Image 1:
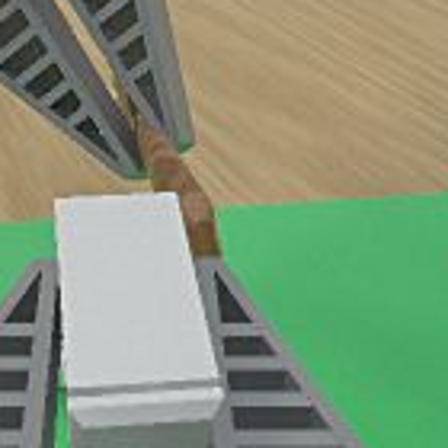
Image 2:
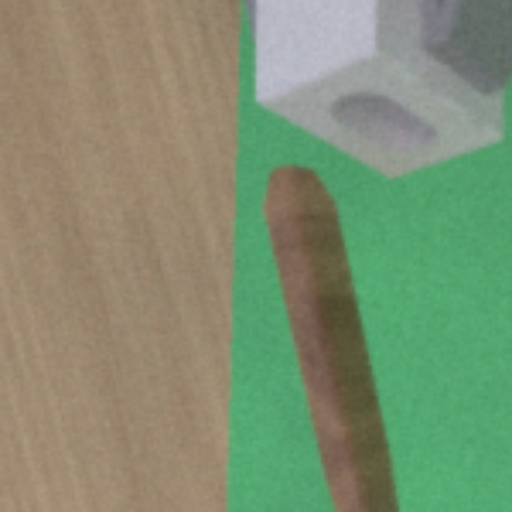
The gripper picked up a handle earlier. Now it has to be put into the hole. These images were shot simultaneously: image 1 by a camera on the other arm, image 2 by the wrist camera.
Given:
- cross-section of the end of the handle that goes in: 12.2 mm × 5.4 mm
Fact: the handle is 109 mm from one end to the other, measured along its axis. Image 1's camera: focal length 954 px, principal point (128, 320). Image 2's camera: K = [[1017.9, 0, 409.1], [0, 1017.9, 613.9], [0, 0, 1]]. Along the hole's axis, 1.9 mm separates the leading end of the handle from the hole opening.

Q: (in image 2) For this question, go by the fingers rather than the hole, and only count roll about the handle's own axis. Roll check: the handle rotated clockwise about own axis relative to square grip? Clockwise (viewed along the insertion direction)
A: no
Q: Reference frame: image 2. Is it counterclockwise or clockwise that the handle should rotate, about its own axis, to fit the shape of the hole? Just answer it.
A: counterclockwise
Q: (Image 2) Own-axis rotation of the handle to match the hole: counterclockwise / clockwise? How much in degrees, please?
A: counterclockwise, 11°
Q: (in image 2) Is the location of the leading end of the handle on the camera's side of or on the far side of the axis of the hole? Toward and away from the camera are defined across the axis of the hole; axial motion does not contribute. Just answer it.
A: far side
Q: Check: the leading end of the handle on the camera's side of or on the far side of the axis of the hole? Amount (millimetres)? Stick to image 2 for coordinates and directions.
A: far side, 8 mm
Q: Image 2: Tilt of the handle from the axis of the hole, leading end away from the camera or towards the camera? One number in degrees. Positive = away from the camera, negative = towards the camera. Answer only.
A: -11
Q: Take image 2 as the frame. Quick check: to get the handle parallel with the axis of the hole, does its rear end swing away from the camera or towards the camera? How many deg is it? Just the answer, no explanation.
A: towards, 11°
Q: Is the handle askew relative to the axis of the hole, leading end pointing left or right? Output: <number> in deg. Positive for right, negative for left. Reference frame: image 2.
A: -13
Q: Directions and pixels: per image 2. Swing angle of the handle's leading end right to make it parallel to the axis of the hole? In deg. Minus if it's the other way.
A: +13
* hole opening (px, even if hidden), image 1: (115, 260)
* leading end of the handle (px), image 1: (205, 243)
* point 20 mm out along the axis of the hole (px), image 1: (105, 182)
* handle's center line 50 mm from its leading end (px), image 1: (153, 152)
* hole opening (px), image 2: (384, 123)
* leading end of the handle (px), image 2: (293, 171)
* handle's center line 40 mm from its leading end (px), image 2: (366, 501)
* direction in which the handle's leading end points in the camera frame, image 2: [-0.21, -0.96, -0.19]
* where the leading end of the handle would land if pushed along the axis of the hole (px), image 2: (293, 155)
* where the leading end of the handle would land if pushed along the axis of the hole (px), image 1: (207, 251)
